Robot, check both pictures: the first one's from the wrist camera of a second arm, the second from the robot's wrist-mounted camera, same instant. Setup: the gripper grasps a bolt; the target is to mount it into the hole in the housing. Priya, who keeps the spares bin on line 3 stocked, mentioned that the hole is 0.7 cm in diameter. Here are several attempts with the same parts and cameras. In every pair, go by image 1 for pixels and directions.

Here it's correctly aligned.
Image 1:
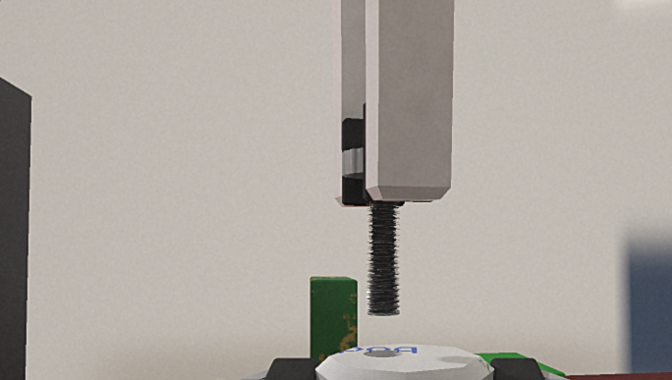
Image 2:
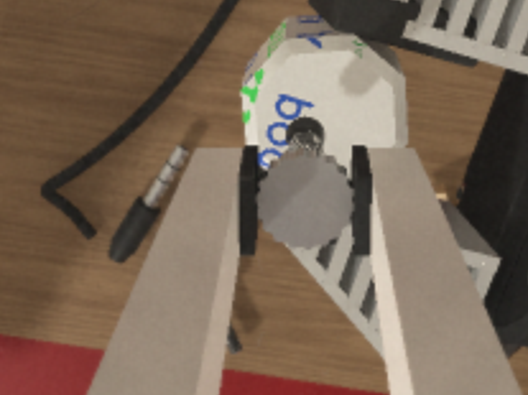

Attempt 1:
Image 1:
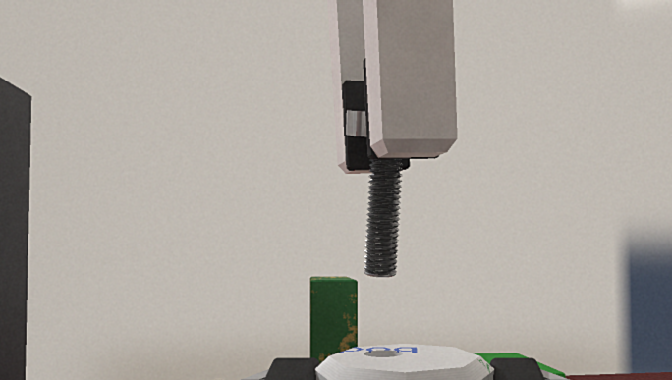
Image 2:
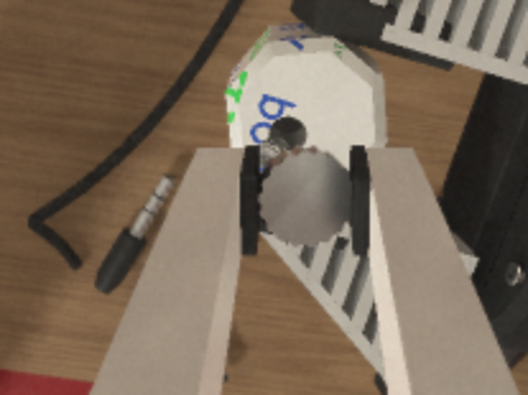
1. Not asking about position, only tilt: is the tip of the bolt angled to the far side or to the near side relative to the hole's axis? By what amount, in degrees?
Far side, 11°
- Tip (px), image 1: (380, 273)
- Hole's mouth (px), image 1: (383, 353)

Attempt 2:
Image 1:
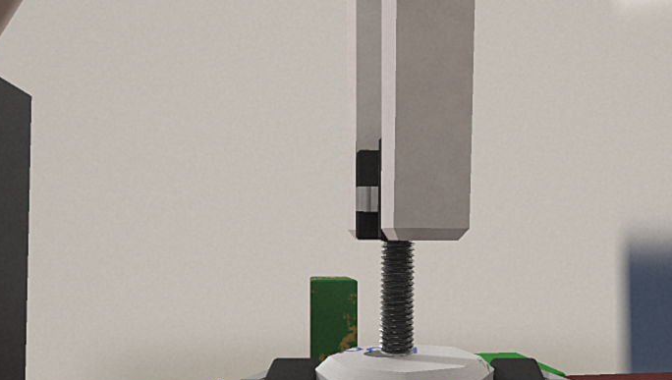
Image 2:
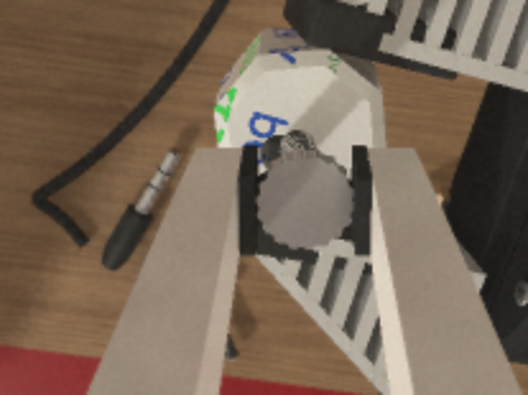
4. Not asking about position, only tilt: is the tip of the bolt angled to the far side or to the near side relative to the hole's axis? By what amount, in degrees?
Far side, 3°
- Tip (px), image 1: (396, 352)
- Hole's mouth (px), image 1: (383, 353)

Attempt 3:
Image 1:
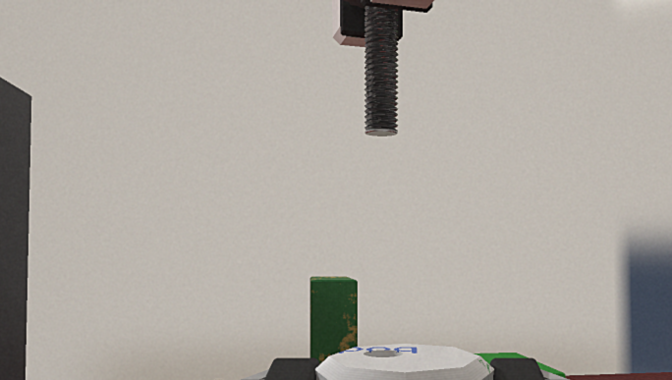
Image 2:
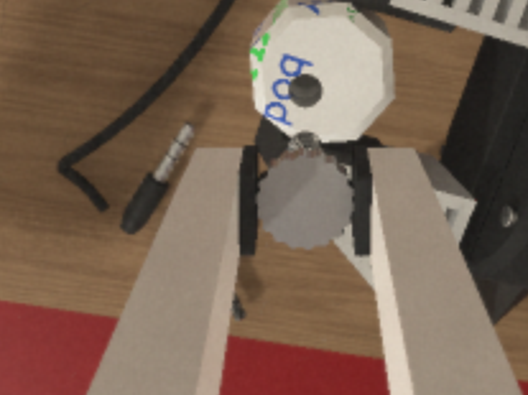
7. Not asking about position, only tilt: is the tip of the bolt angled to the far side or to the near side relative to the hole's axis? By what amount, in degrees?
0°
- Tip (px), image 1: (381, 133)
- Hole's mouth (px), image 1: (383, 353)
